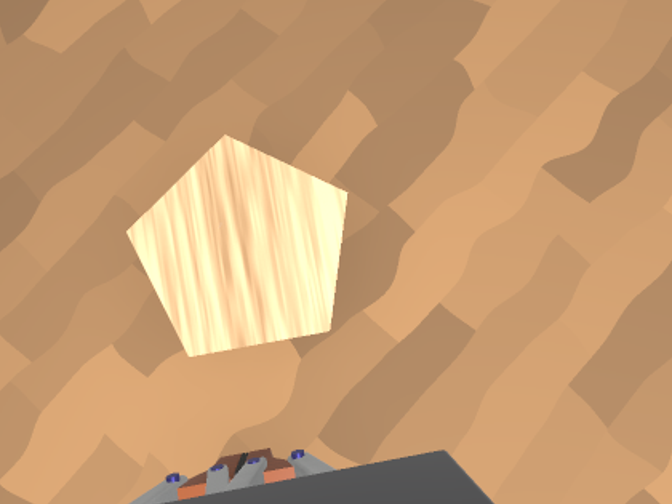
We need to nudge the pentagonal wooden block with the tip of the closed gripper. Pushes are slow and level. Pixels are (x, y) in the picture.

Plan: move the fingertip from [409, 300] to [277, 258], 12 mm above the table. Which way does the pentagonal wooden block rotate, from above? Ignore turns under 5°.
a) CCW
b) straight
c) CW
b
